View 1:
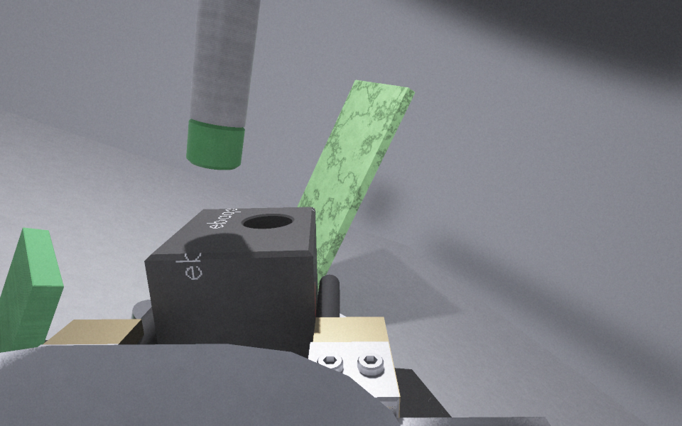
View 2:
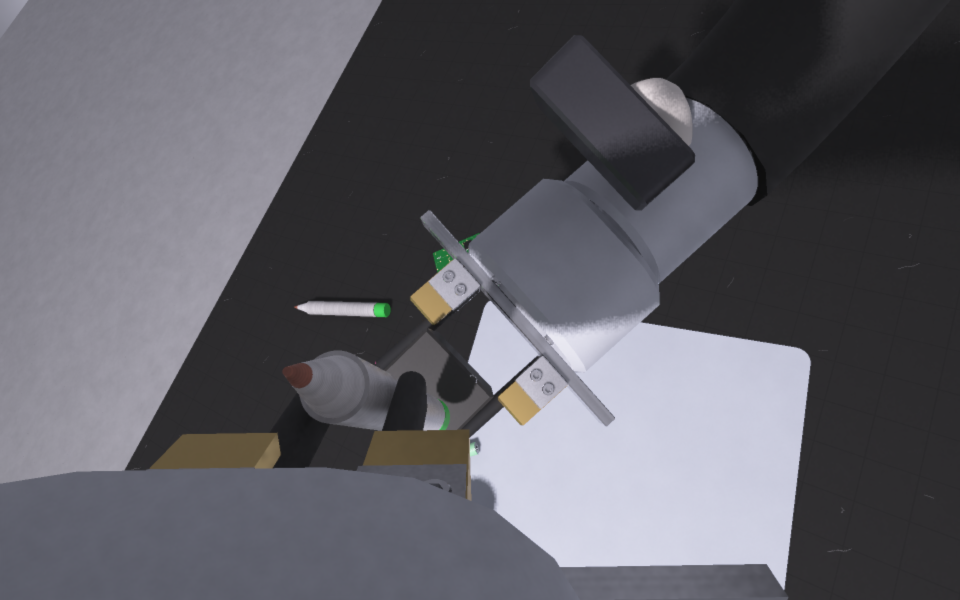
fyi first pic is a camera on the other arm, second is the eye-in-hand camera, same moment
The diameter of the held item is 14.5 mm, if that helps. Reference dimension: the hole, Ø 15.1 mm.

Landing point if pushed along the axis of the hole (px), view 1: [220, 227]
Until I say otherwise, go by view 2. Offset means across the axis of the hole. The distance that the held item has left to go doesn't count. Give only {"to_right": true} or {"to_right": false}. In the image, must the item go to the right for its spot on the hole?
{"to_right": false}
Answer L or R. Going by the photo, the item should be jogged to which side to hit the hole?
L
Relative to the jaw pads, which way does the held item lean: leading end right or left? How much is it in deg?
Right, 5.8°
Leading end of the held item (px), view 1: [213, 163]
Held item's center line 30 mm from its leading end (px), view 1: [225, 49]
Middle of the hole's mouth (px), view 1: [268, 220]
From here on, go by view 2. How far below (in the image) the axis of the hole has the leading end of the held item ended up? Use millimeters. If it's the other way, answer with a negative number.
5.3
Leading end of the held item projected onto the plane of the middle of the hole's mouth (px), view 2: [435, 411]
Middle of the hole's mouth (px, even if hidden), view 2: [403, 398]
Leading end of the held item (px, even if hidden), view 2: [431, 417]
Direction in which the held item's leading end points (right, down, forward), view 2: [0.11, 0.28, 0.95]
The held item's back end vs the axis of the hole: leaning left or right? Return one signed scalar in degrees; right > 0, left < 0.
-6.0
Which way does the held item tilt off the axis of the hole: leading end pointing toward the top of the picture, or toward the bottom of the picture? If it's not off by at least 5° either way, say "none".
Down
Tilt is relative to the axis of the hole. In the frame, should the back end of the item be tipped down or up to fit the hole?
down
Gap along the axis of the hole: 18.7 mm
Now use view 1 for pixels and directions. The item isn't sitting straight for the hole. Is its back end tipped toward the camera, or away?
Toward
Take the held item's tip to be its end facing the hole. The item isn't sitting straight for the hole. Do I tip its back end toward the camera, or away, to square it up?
Away
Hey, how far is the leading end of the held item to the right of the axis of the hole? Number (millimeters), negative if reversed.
-14.1
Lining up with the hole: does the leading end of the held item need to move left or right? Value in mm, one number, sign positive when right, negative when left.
14.1
